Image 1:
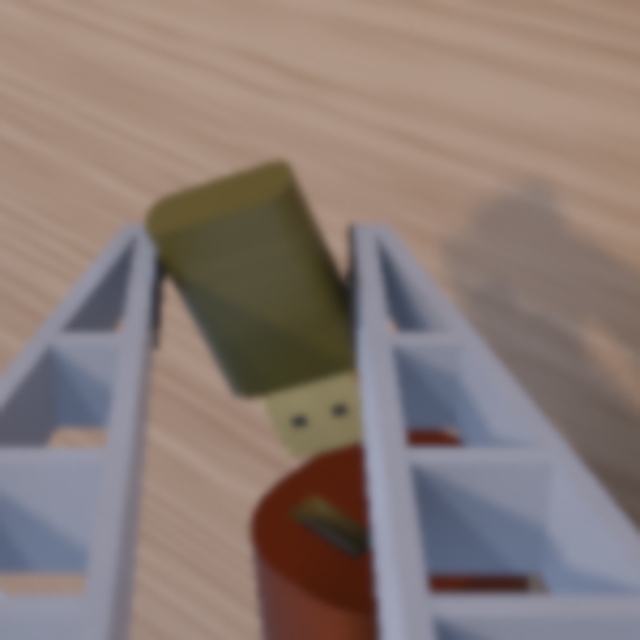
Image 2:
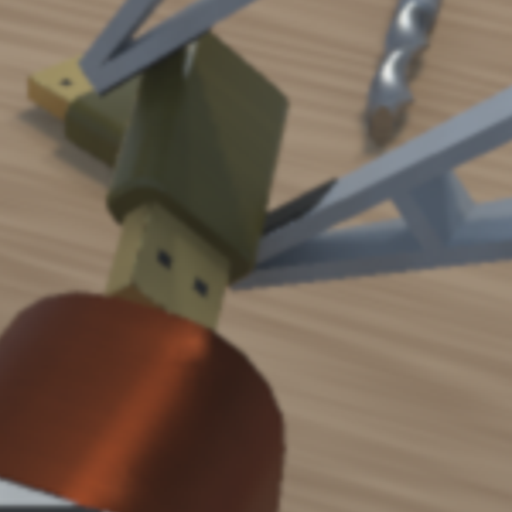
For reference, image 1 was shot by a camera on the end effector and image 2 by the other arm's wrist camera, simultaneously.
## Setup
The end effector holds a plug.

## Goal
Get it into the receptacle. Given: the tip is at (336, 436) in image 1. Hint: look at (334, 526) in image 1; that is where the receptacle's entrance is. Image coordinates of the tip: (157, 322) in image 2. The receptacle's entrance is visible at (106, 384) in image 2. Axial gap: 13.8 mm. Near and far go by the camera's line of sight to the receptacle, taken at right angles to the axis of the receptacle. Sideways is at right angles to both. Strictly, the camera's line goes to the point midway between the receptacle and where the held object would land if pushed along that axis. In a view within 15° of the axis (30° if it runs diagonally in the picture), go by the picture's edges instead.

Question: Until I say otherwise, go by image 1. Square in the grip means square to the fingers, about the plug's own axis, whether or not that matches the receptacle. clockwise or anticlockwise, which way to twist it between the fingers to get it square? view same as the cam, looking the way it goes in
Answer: anticlockwise

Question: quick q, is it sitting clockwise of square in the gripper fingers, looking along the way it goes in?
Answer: yes

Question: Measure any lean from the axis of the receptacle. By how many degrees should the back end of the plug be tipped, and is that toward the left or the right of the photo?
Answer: 18°, toward the right.

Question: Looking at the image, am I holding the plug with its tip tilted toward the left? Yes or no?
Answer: No

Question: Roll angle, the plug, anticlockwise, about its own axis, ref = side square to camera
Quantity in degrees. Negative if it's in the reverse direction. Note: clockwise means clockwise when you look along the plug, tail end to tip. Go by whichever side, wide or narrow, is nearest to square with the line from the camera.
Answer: -18

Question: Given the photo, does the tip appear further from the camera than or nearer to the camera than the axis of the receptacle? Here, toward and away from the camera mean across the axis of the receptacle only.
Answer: further

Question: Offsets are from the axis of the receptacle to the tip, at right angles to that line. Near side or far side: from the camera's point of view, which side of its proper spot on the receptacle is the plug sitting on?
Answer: Far side

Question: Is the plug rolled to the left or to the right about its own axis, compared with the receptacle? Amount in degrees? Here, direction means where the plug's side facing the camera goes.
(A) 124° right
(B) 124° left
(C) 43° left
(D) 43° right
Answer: D

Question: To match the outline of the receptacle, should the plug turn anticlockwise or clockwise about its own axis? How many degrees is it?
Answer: clockwise, 43°

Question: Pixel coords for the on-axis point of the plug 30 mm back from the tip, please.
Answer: (243, 250)

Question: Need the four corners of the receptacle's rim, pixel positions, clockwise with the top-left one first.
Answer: (285, 514), (313, 494), (383, 539), (355, 560)

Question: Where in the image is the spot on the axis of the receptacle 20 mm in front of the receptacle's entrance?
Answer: (324, 403)

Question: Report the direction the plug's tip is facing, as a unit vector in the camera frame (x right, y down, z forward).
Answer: [0.38, 0.78, 0.49]

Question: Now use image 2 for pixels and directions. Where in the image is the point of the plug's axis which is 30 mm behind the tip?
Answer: (208, 123)

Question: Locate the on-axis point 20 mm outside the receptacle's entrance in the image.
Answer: (180, 279)

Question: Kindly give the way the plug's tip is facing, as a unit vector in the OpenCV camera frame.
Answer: [-0.21, 0.71, -0.67]

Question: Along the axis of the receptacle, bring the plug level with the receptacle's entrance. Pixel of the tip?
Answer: (105, 396)

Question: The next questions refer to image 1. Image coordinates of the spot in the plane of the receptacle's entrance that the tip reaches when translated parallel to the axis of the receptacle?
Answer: (342, 520)
